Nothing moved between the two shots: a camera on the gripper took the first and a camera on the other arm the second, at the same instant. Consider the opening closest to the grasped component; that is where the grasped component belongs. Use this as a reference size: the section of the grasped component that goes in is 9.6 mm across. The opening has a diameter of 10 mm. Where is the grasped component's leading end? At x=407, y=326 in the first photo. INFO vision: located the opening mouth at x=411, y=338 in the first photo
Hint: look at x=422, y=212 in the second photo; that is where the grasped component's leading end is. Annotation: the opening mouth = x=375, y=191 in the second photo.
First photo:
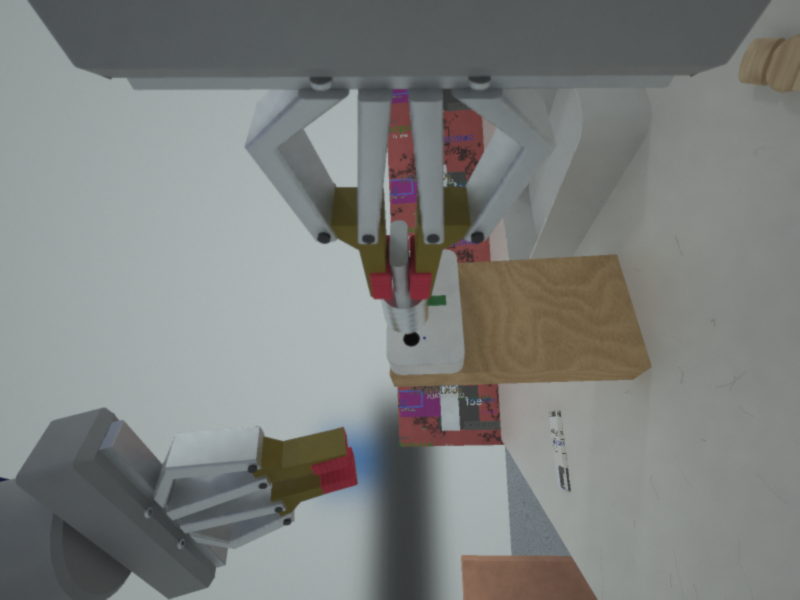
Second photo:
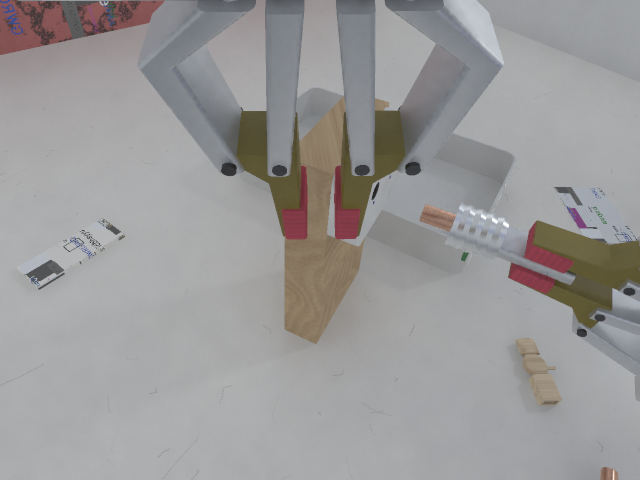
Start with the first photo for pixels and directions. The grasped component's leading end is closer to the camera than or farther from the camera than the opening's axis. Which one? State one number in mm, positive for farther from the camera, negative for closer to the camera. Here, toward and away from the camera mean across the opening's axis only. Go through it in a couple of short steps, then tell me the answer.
The first photo: tip at x=407, y=326, opening at x=411, y=338
The second photo: tip at x=422, y=212, opening at x=375, y=191
Let g be the gap along the axis, d the offset away from the first photo's camera, and s the offset to the right in the first photo
s ≈ -0.8 mm
In the first photo it looks 7.2 mm out along the axis: 0.38 g + 0.92 d = 7.2
In the second photo it looks 26.8 mm out along the axis: 0.98 g + 0.13 d + 0.15 s = 26.8
Solving: g = 28.0 mm, d = -3.7 mm
So: -3.7
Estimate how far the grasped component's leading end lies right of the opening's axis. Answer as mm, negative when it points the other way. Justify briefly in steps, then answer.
Tip at x=407, y=326, opening at x=411, y=338
Gap along the axis ≈ 27.9 mm
Pushed straight in, it lands at x=411, y=344
Its miss has a component of 1.3 px left
Scale that way ≈ 1.59 px/mm
Offset = 1.3 / 1.59 = 0.8 mm
So: -0.8
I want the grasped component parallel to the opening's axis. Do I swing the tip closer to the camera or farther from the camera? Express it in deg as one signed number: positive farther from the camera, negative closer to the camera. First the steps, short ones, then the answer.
Tip at x=407, y=326
50 mm back along its center line: x=402, y=278
If it were straight, that would be at x=398, y=282
The difference has a component of 2.5 px farther from the camera
At about 1.89 px/mm, that's 2.5 / 1.89 = 1.3 mm
Its tail end leans asin(1.3 / 50) = 1° that way, so its tip points closer to the camera
So: 1
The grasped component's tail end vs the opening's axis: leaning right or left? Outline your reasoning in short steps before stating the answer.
Tip at x=407, y=326
50 mm back along its center line: x=402, y=278
If it were straight, that would be at x=398, y=282
The difference has a component of 4.2 px right
At about 2.2 px/mm, that's 4.2 / 2.2 = 1.9 mm
Its tail end leans asin(1.9 / 50) = 2° that way, so its tip points left
So: right
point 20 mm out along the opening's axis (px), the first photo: x=409, y=325
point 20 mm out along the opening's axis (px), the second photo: x=410, y=203
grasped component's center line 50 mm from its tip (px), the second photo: x=518, y=246
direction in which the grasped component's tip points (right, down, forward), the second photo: [-0.91, -0.36, 0.23]
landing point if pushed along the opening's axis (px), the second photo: x=373, y=194
